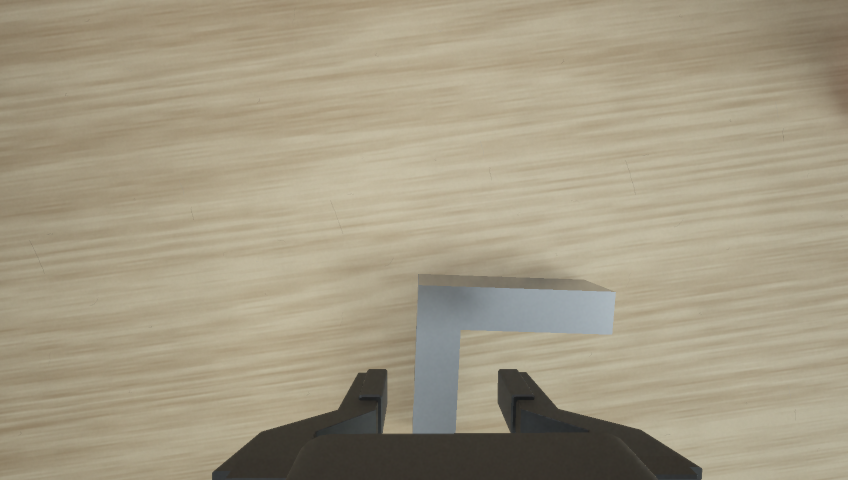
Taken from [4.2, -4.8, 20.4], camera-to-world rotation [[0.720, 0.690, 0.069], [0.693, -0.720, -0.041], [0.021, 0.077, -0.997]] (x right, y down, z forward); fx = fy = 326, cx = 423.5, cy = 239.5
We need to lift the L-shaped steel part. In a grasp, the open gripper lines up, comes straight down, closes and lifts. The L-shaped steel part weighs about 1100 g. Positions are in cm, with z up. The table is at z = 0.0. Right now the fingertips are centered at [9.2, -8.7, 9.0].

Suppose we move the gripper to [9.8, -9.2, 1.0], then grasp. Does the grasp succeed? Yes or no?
Yes
